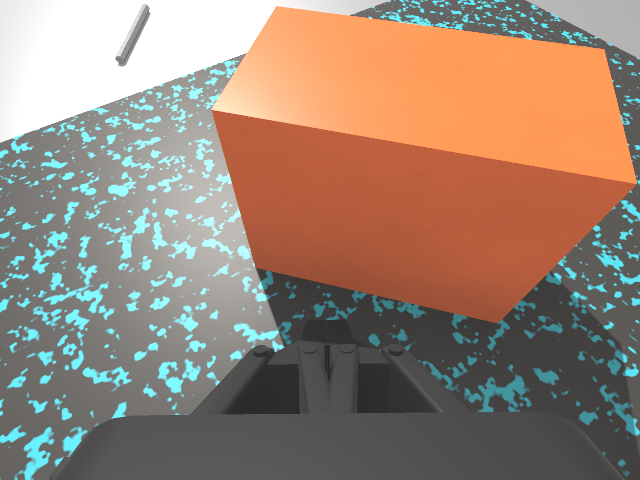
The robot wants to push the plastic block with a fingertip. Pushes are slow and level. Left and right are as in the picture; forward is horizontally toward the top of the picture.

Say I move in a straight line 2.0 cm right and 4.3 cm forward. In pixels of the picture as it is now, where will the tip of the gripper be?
(371, 247)

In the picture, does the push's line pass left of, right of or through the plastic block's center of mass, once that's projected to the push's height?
Through it

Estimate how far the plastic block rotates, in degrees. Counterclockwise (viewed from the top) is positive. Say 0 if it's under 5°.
0

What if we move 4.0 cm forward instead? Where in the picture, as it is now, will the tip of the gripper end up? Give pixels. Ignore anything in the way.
(325, 252)

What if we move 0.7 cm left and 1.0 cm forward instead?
(308, 319)

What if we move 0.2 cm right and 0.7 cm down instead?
(330, 349)

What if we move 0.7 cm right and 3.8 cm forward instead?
(340, 257)
